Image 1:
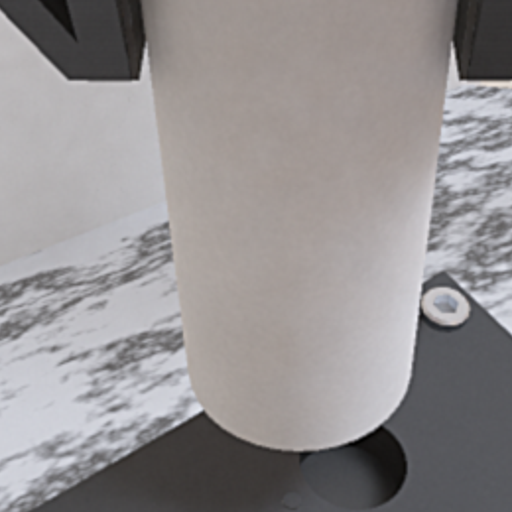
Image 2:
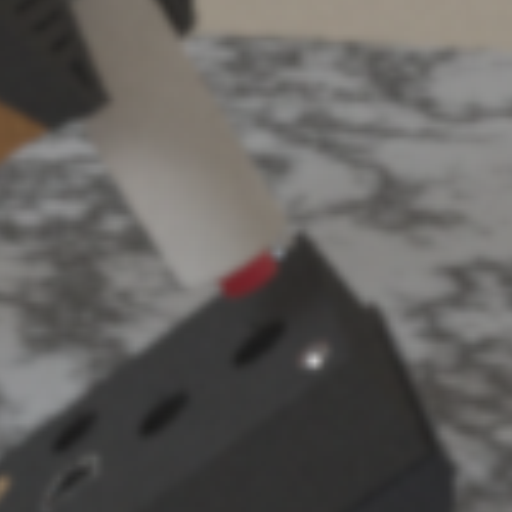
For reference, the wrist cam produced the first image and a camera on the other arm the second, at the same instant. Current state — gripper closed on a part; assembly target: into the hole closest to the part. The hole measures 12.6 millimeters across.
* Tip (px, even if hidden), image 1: (299, 402)
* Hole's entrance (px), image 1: (353, 461)
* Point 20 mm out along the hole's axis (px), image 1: (384, 358)
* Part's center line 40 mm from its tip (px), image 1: (299, 81)
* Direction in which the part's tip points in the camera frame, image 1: [0.00, 0.64, 0.77]
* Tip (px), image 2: (250, 280)
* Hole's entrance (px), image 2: (258, 343)
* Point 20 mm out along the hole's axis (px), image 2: (192, 264)
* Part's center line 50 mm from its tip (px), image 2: (109, 50)
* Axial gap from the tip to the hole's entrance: 9.2 mm
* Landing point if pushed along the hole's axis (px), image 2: (280, 316)
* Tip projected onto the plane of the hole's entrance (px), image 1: (290, 446)
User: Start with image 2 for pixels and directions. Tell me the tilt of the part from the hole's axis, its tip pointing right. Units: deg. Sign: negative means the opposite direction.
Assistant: -7.8
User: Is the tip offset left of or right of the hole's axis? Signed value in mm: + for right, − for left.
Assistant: 6.4
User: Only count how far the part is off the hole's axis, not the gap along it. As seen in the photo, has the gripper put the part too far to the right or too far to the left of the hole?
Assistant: It has put it too far to the right.
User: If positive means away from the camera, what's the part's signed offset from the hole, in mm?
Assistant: +3.8 mm
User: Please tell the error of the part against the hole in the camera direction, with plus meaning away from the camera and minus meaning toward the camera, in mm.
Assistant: +3.8 mm
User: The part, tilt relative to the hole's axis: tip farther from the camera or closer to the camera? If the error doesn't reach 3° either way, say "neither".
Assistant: neither
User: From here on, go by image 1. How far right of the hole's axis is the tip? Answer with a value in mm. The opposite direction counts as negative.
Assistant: -7.4
